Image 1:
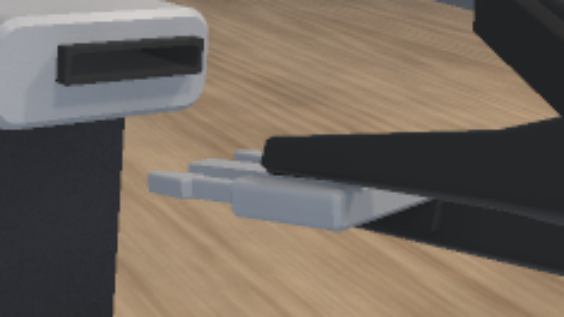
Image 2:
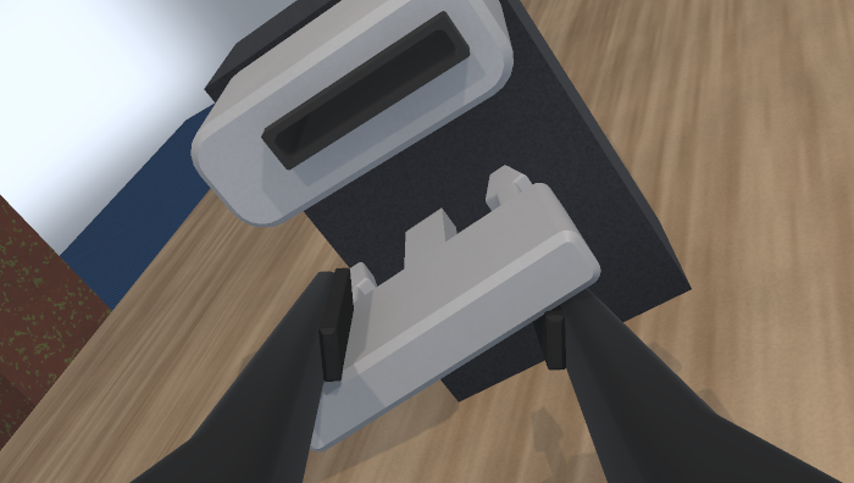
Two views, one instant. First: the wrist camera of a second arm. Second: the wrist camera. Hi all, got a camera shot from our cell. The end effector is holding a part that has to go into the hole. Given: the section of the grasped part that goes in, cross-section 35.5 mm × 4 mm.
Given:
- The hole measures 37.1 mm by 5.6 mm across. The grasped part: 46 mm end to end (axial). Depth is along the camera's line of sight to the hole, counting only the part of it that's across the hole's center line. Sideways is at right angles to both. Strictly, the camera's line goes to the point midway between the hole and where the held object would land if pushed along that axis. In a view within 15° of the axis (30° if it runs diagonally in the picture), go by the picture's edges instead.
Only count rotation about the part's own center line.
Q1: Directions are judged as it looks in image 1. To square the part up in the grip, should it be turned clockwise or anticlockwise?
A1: Clockwise
